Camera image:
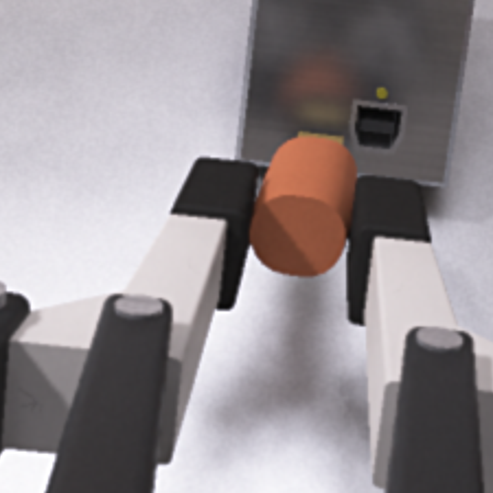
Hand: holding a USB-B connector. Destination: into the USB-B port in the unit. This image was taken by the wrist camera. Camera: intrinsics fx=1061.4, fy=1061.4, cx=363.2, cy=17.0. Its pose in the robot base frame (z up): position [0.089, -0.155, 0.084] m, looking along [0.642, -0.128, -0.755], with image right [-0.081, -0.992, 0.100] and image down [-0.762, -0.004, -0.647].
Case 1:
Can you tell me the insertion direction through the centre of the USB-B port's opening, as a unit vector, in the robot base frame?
[0.75, -0.12, -0.65]
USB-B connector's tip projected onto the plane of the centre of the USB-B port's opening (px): [320, 145]
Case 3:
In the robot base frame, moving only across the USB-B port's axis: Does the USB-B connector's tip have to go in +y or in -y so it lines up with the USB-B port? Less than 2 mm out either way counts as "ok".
-y
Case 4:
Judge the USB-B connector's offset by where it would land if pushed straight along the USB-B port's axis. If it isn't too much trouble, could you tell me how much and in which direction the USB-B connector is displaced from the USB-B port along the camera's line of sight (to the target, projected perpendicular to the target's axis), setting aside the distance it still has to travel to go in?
3.7 mm away from the camera
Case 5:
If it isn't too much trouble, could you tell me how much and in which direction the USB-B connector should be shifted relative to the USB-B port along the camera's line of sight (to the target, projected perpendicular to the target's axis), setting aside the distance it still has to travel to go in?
3.7 mm toward the camera
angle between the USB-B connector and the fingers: 3 deg
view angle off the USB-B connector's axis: 17 deg
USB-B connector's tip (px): [319, 153]
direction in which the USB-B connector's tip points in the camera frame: [0.03, -0.15, 0.99]
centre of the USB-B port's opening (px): [377, 127]
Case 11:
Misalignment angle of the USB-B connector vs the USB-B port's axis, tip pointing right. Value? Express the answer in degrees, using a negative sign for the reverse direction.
2
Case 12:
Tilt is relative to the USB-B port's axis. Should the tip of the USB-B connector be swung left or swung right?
It should be swung left.
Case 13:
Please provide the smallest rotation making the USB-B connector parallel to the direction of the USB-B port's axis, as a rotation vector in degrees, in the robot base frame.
[2, 0, 2]
